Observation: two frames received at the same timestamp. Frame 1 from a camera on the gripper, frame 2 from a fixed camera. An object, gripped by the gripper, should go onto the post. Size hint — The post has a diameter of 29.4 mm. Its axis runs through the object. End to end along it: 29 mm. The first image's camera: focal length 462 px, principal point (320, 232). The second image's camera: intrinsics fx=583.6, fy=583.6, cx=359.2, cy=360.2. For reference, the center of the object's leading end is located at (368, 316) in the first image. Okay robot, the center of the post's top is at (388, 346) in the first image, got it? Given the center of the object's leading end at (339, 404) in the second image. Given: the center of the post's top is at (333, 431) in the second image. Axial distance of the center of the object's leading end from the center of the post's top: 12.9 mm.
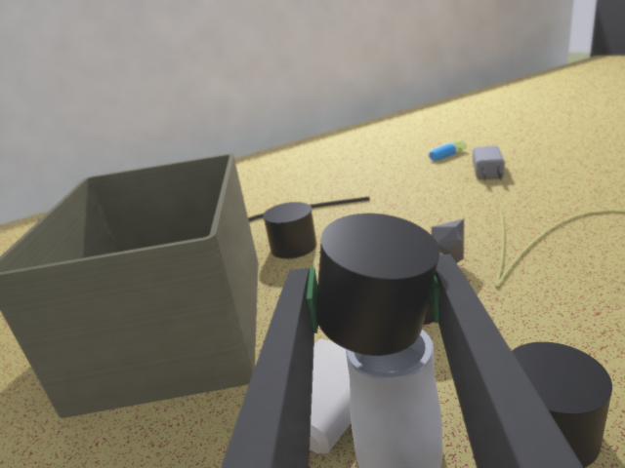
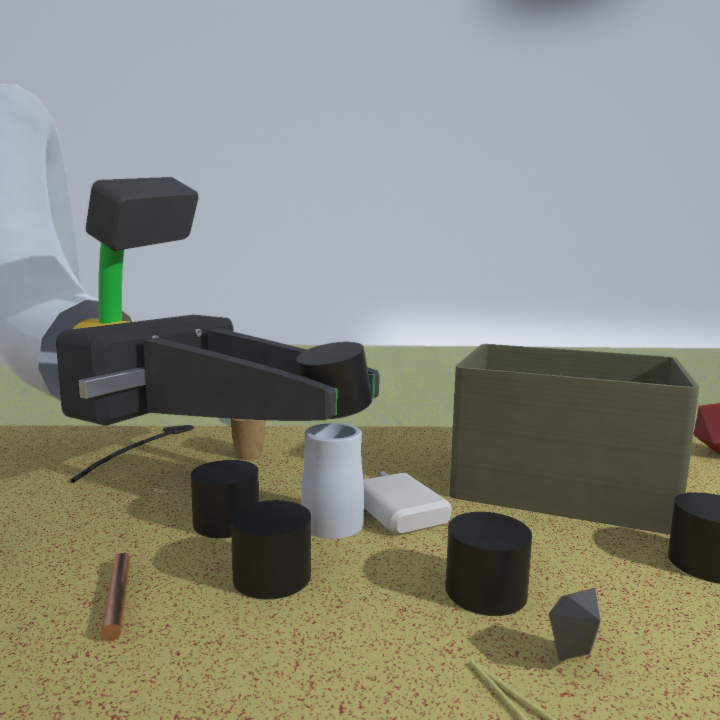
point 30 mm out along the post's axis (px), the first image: (381, 270)
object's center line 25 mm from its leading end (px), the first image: (378, 253)
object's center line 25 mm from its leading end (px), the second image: (331, 359)
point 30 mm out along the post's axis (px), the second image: (333, 374)
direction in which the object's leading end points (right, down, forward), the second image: [0.16, 0.94, 0.31]
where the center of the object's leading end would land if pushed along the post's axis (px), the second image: (339, 428)
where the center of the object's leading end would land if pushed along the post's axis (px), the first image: (372, 346)

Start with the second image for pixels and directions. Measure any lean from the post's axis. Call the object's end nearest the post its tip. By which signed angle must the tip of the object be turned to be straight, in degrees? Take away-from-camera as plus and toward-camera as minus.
-7°

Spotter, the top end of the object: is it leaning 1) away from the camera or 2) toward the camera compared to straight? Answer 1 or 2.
2

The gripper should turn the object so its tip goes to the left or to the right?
So the tip goes to the left.

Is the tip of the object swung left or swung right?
It's swung right.

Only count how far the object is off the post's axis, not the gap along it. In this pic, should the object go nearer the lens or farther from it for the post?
Nearer

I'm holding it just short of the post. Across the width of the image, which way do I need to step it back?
To the left.

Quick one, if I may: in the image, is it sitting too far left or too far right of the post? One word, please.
right

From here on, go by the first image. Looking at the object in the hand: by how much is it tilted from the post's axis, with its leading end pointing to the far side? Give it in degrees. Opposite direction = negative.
5

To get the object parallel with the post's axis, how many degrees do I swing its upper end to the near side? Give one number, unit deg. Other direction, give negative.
-5
